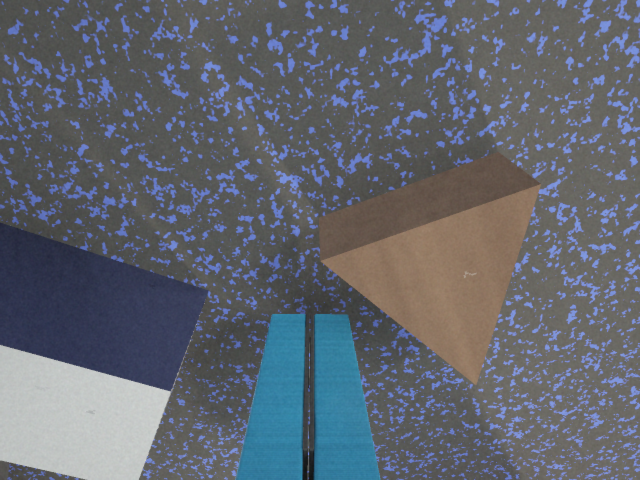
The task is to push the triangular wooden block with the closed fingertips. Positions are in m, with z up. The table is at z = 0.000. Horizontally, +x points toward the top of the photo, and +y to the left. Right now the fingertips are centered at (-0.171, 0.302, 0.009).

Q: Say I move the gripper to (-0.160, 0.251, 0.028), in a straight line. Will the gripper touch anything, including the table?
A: Yes.

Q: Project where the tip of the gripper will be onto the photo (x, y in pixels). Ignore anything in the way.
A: (613, 375)

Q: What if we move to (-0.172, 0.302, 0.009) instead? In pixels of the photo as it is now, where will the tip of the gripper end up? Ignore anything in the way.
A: (309, 352)

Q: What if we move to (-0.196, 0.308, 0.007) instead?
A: (287, 418)
